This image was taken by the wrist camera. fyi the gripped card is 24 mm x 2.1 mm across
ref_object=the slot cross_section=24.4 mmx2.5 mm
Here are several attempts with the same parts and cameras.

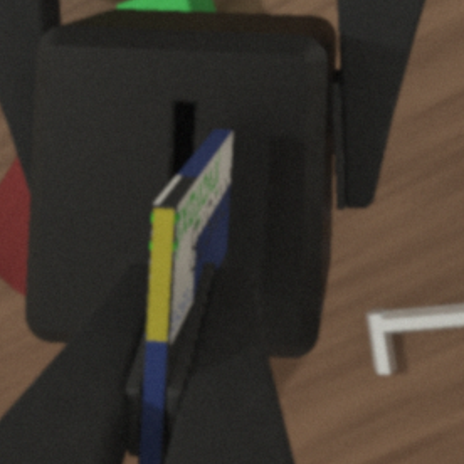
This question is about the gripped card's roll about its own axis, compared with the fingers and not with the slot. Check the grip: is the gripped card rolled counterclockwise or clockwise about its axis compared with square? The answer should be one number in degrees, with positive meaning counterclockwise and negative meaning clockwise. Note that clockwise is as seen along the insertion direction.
-1.1

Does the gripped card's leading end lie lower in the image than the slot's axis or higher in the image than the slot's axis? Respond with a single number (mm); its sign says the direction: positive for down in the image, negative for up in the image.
2
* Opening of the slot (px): (180, 208)

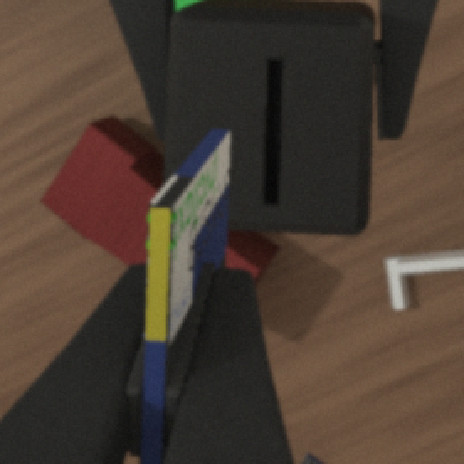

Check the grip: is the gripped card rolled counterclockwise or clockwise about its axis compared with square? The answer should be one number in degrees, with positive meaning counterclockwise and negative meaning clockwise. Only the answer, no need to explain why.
0.0

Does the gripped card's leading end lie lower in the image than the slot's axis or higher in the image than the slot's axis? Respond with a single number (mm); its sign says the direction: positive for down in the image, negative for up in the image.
0
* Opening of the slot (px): (273, 132)
